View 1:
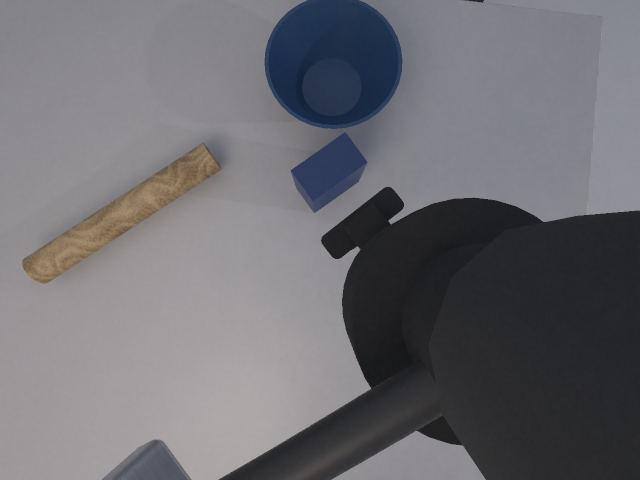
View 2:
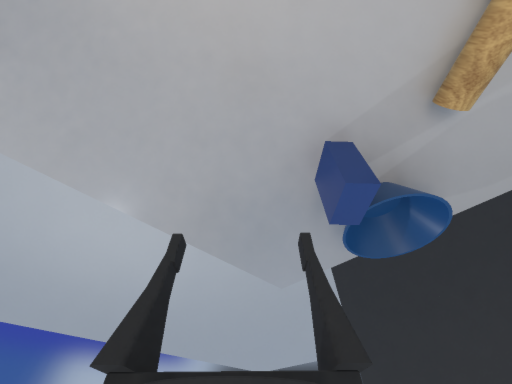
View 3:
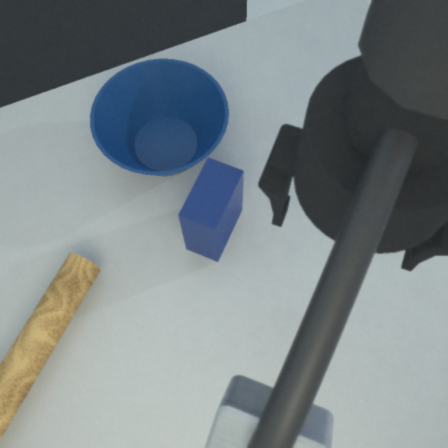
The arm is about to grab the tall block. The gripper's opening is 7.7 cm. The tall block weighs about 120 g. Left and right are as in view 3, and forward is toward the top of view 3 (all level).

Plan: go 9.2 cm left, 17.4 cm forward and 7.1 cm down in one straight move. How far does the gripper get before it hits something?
All the way
